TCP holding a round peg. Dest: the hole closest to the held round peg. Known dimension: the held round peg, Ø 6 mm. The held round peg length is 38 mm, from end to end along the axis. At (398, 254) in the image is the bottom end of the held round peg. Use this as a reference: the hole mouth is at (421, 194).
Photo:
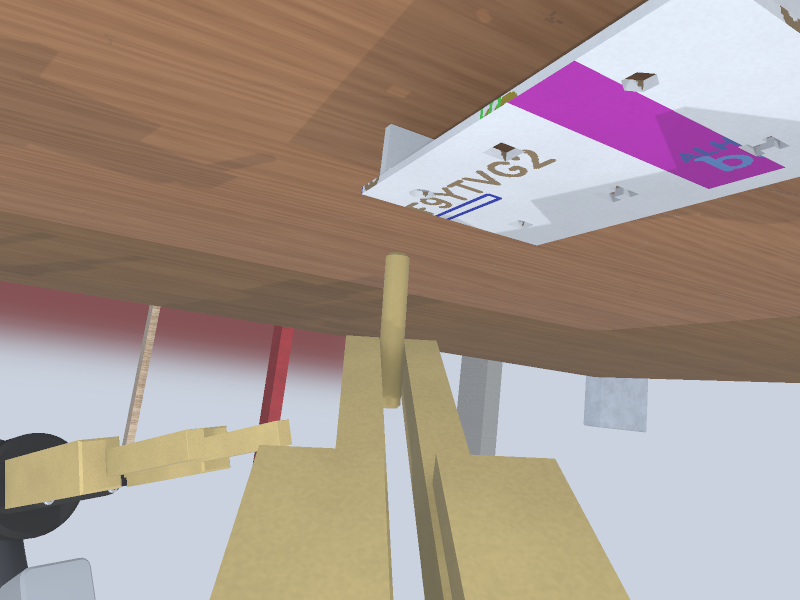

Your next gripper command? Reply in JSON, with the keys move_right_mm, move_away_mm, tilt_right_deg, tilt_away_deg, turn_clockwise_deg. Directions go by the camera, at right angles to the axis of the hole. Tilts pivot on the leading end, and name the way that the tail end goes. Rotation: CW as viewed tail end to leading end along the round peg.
{"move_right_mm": 4.2, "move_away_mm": -4.5, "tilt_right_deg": -3, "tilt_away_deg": -1, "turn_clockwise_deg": 0}
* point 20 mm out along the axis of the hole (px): (413, 272)
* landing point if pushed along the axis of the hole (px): (404, 198)
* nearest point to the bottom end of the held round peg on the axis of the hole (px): (415, 251)
